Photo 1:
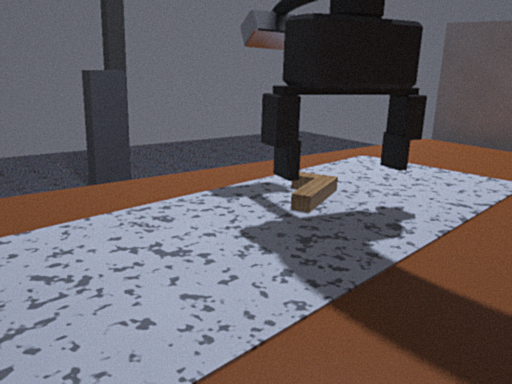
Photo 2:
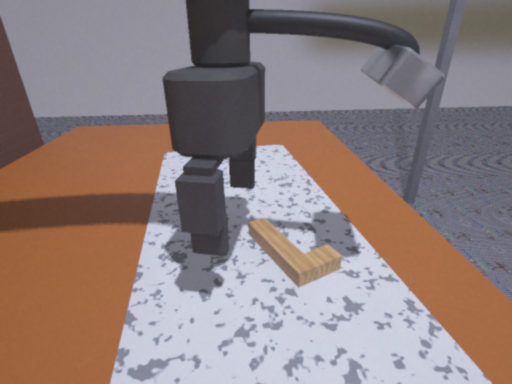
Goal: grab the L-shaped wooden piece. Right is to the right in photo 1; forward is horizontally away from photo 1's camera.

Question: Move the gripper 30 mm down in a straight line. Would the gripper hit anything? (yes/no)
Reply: no
